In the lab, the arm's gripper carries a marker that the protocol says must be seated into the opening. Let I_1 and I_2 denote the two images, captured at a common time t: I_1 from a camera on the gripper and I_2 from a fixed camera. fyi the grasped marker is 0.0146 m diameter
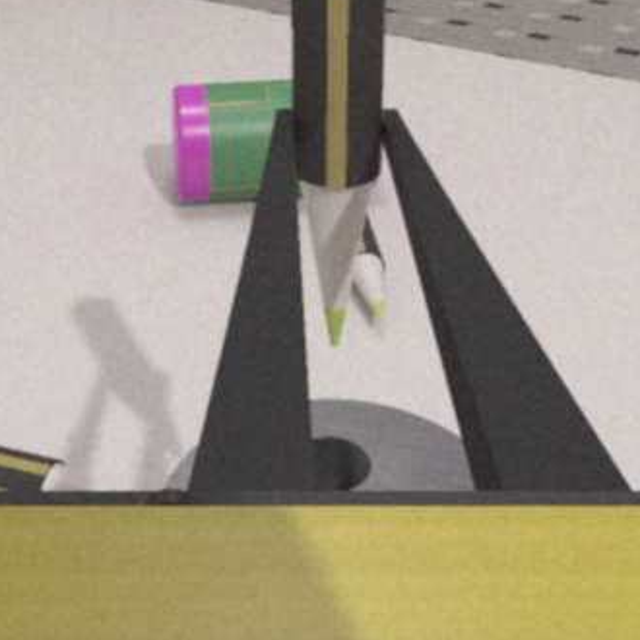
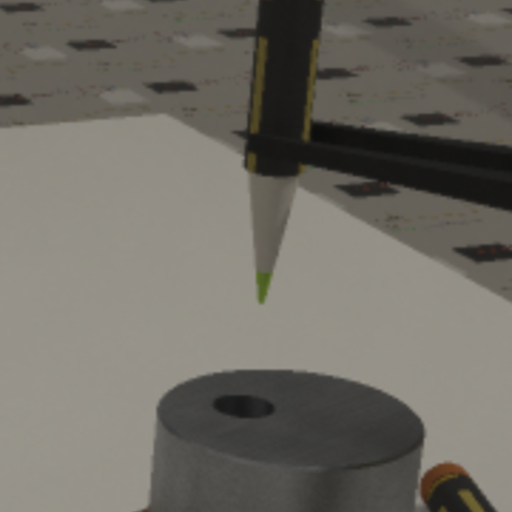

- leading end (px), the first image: (334, 344)
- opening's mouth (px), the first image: (330, 463)
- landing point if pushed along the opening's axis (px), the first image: (331, 470)
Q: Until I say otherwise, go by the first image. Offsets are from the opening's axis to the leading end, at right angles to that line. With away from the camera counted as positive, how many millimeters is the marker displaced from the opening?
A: -1.7 mm
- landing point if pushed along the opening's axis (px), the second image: (250, 407)
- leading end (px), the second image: (261, 302)
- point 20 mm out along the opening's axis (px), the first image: (332, 374)
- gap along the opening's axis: 27.4 mm
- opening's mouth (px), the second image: (243, 406)
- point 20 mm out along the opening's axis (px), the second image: (251, 330)
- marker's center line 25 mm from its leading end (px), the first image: (336, 217)
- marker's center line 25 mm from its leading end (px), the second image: (271, 203)
